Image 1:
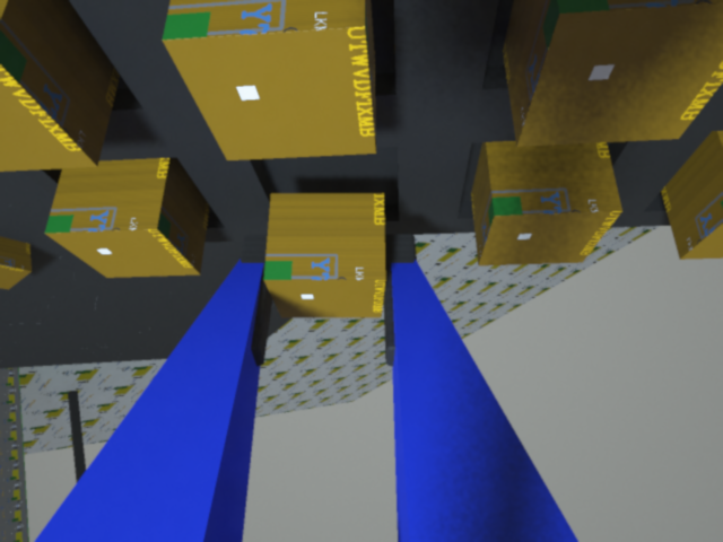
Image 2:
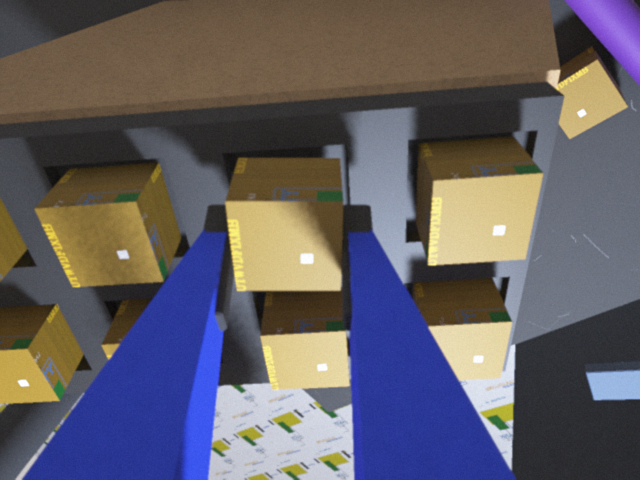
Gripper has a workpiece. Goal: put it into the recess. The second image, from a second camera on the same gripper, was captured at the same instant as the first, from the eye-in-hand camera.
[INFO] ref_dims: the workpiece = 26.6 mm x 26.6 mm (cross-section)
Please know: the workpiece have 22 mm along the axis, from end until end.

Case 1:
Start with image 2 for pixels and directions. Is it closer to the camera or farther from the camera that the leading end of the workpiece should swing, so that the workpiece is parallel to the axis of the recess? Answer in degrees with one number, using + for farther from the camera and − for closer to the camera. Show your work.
If it were straight, the workpiece would be seen about 31° from end-on
It's seen about 31° from end-on
Its back end leans 31 - 31 = 0°
So: 0

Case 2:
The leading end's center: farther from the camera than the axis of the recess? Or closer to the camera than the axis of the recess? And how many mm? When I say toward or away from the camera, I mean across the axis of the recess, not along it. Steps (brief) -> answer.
Image 2: leading end at (291, 201), recess at (291, 202)
Image 1: leading end at (330, 221), recess at (331, 191)
Let g be the gap along the axis, d the offset away from image 2's camera, and s the offset to the right in image 2
s ≈ -0.2 mm
In image 2 it looks -0.3 mm out along the axis: 0.52 g + 0.85 d = -0.3
In image 1 it looks 7.6 mm out along the axis: 0.85 g - 0.53 d - 0.02 s = 7.6
Solving: g = 6.3 mm, d = -4.2 mm
So: 4.2 mm closer

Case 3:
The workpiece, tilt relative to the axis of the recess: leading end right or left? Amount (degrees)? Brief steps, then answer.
Leading end at (291, 201)
20 mm back along its center line: (287, 243)
If it were straight, that would be at (287, 243)
The difference has a component of 0.0 px right
At about 4.1 px/mm, that's 0.0 / 4.1 = 0.0 mm
Its back end leans asin(0.0 / 20) = 0° that way
So: 0°

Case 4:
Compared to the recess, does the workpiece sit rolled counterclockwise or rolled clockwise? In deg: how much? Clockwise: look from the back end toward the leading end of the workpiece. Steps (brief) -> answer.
Across its leading end, its midline runs from (243, 201) to (339, 201)
Matched to the recess, that would run from (243, 204) to (338, 198)
So it's rolled about 5° clockwise
So: 5° clockwise
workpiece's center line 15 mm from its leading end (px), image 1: (329, 274)
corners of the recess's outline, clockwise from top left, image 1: (246, 154), (397, 146), (399, 221), (280, 225)
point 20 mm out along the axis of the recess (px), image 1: (329, 262)
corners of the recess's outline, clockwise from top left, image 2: (222, 153), (347, 144), (352, 246), (243, 253)
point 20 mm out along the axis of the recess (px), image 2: (288, 242)
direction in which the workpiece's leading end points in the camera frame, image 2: [0.00, -0.58, 0.81]
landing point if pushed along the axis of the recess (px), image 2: (292, 190)
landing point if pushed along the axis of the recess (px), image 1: (331, 199)

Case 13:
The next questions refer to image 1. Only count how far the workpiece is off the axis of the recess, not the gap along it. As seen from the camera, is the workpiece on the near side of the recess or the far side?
far
